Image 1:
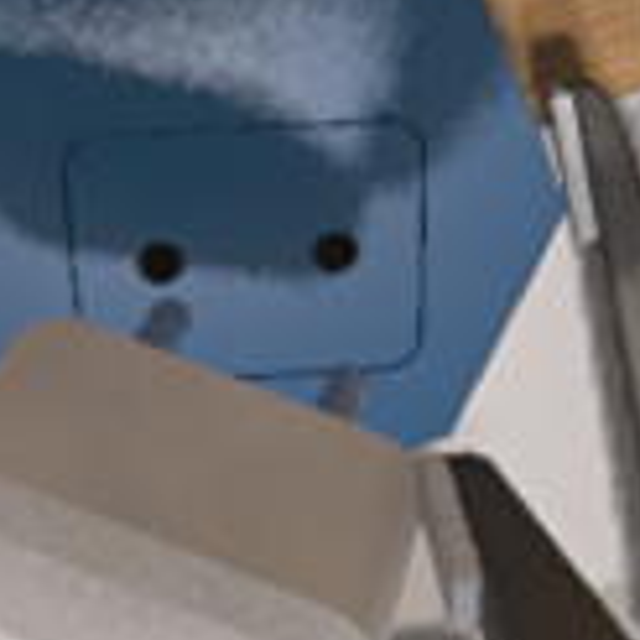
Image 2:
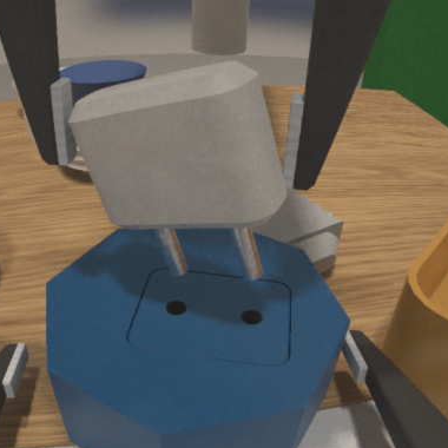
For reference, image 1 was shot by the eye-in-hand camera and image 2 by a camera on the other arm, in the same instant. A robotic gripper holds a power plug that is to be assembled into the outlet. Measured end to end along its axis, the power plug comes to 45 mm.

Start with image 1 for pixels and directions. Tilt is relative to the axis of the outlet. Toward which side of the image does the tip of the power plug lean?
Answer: Right
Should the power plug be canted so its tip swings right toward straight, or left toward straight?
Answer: Left
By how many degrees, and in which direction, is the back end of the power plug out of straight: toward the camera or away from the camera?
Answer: 4°, toward the camera
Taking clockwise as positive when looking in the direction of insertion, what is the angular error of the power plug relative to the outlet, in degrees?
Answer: 17°
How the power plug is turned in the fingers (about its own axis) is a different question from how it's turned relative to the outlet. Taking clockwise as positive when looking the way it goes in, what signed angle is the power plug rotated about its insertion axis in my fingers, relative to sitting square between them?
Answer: 16°
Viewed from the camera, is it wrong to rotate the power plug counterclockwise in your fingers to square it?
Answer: No
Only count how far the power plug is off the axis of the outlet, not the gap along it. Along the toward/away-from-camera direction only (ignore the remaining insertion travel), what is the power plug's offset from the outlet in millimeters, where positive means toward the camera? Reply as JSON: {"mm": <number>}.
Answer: {"mm": -2.7}
